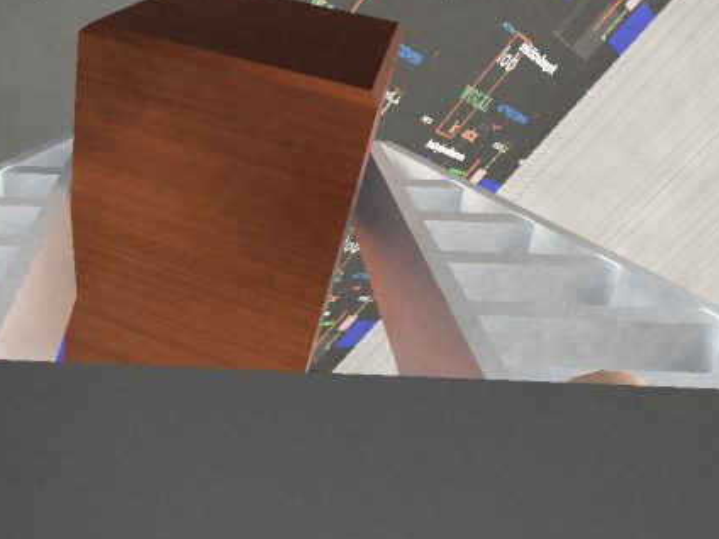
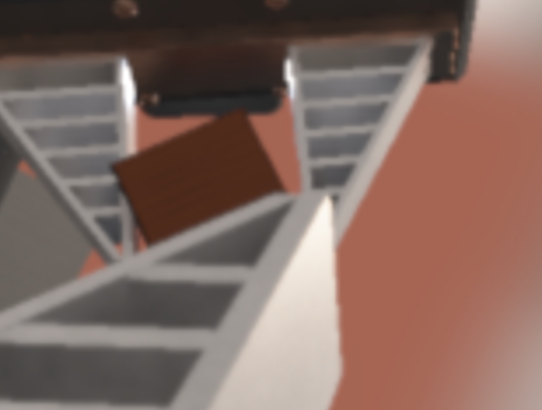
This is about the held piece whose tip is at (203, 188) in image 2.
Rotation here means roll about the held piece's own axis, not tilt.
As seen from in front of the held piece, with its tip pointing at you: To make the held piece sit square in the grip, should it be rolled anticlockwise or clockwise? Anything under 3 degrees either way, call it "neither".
clockwise
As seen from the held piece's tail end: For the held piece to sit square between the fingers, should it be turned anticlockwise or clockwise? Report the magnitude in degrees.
anticlockwise, 19 degrees
